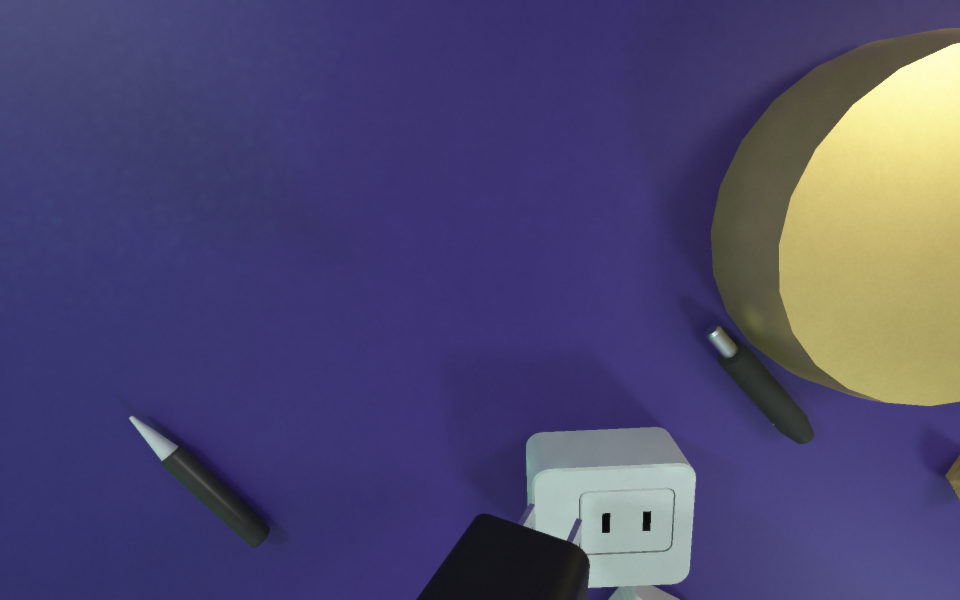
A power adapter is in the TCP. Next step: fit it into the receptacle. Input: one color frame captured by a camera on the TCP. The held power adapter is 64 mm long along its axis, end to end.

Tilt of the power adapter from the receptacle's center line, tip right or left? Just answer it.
Right

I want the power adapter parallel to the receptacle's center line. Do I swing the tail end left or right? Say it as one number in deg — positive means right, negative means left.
25

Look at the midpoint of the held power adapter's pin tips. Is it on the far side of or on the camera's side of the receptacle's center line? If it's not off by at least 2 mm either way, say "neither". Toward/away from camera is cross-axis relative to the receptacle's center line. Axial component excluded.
Camera's side

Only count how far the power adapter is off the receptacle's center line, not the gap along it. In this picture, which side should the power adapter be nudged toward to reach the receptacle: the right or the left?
It should be nudged toward the right.

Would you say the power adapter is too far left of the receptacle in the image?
Yes

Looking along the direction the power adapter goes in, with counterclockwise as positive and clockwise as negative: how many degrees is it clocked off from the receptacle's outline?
-4°

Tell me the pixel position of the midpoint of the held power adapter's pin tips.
[555, 520]

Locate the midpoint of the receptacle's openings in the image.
[626, 522]

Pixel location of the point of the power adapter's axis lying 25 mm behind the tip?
[519, 591]

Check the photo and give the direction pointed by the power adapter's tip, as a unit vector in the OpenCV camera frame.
[0.44, -0.27, 0.86]

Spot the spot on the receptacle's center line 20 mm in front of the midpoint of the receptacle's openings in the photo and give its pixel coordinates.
[646, 571]

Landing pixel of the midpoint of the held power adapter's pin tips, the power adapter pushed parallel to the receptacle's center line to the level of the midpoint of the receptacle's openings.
[545, 470]
